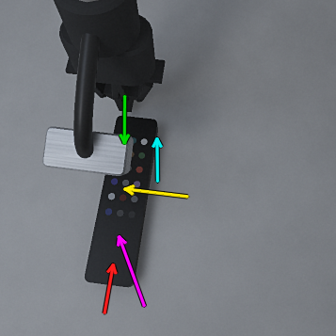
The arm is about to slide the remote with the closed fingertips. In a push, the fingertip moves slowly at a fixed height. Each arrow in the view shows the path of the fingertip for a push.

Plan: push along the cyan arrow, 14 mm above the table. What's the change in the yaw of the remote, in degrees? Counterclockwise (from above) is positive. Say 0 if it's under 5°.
0
